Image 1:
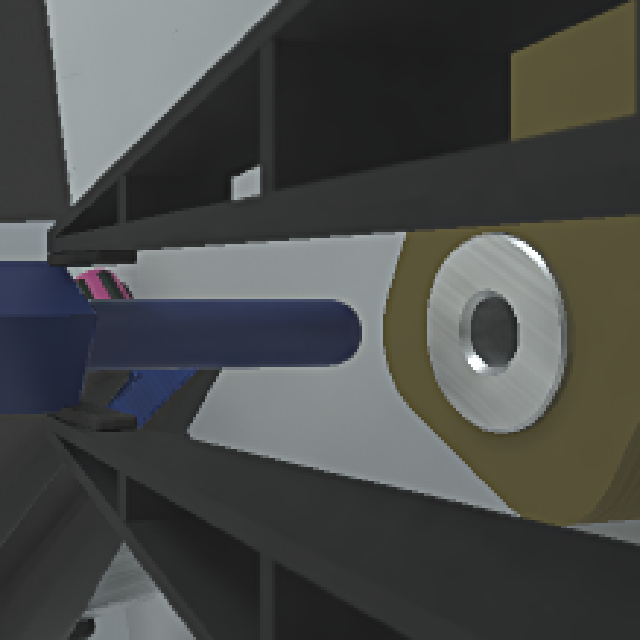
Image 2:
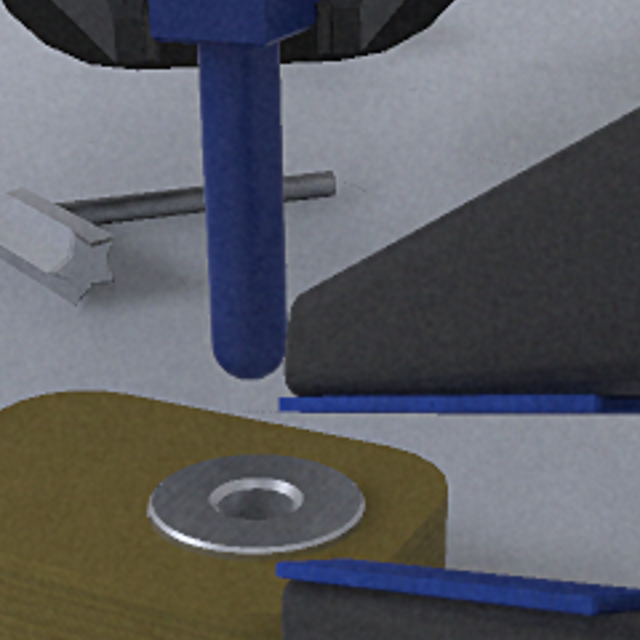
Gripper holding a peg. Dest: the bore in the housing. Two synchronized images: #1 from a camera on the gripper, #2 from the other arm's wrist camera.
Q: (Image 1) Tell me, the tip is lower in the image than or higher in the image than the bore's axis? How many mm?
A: 0.6 mm higher
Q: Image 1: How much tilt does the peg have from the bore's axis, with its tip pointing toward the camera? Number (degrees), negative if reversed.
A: 0
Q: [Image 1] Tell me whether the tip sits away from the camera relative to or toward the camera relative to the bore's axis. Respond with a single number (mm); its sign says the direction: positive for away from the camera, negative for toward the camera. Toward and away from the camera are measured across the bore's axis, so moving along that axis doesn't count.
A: 2.9
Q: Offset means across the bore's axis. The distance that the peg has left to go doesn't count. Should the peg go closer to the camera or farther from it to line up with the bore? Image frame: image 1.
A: Closer
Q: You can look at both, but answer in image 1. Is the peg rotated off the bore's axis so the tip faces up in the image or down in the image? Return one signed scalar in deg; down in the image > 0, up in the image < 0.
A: 1
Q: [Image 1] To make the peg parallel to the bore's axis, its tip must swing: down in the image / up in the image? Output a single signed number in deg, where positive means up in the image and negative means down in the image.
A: 1
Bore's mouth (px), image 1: x=487, y=332
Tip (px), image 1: x=356, y=332
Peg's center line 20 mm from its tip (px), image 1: x=192, y=334
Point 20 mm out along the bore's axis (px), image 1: x=329, y=338
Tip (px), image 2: x=251, y=377
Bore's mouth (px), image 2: x=256, y=498
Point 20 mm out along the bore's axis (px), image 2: x=254, y=316
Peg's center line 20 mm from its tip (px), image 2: x=243, y=178
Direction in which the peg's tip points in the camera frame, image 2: [0.05, 0.92, 0.39]
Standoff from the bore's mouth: 14.7 mm
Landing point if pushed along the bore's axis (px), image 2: x=252, y=511
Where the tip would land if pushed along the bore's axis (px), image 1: x=469, y=328
